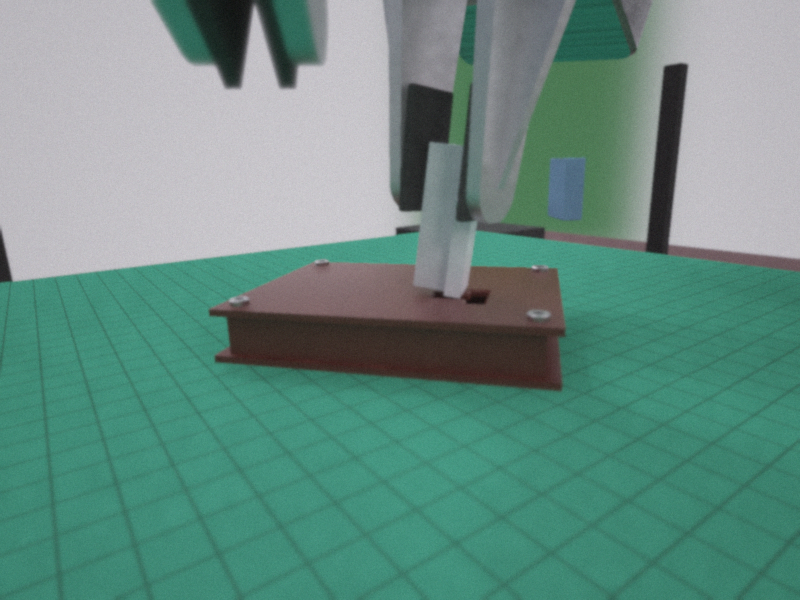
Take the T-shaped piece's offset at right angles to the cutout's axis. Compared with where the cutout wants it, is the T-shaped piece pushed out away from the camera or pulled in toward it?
Pushed out
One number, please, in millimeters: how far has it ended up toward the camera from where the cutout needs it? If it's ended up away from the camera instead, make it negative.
-4.3 mm
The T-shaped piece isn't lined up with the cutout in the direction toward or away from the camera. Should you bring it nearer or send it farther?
Nearer
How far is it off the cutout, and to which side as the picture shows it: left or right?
5.3 mm to the left
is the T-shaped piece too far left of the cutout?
yes
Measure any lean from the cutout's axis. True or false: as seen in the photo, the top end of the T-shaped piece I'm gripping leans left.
False
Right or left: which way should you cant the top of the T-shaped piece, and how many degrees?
Left, 8 degrees
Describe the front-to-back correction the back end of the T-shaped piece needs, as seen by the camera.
Leaning away from the camera
